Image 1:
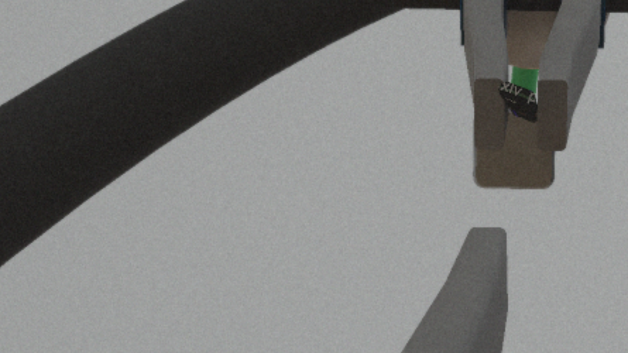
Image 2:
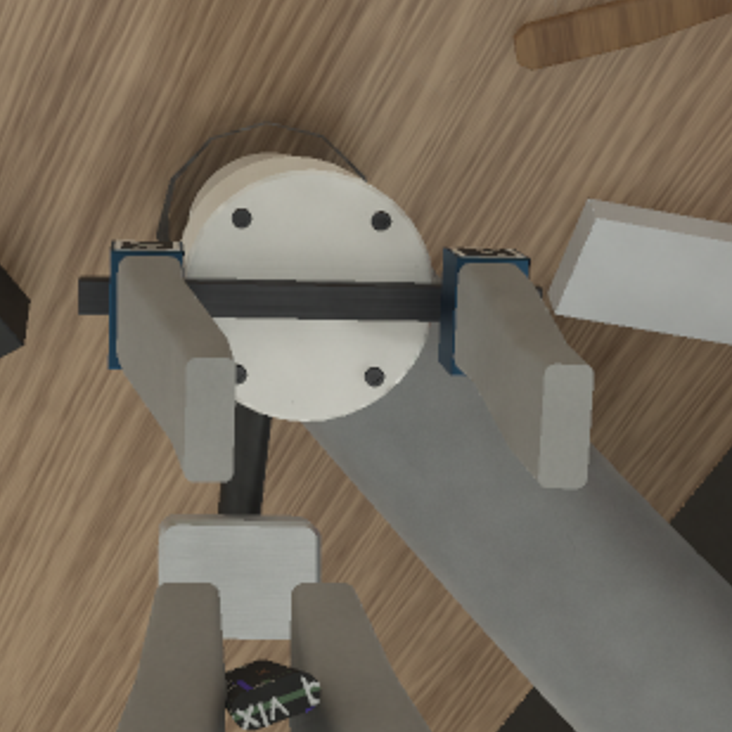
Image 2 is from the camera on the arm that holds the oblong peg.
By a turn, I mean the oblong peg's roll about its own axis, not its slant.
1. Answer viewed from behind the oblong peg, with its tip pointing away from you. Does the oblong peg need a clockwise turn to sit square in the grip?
Yes
